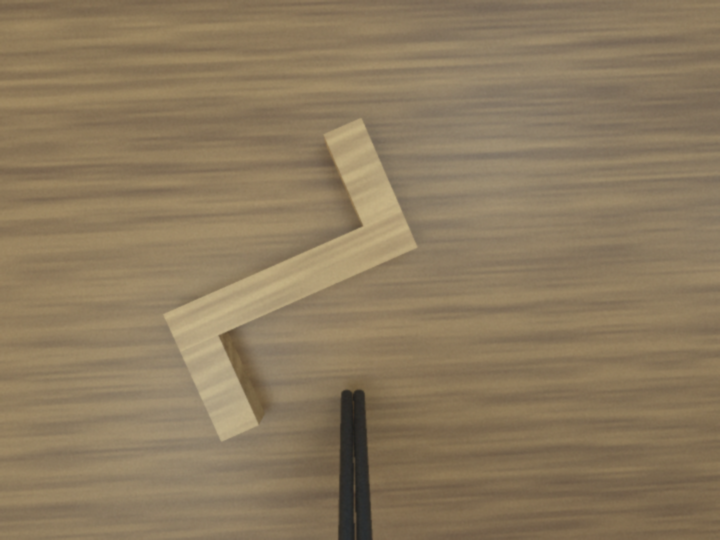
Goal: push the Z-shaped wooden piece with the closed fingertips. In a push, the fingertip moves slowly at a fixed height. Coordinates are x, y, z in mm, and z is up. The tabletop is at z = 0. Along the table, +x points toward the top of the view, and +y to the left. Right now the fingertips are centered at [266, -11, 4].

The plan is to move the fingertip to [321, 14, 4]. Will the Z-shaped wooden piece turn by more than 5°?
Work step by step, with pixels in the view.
The push goes from [353, 409] to [283, 257].
In the view, it goes mostly up.
The center of mass is at [292, 279].
The push's line passes through the center of mass.
Pushing up, through the center of mass, slides it with almost no turn.
Answer: No

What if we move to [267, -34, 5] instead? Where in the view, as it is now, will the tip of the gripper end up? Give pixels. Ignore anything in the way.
[415, 406]
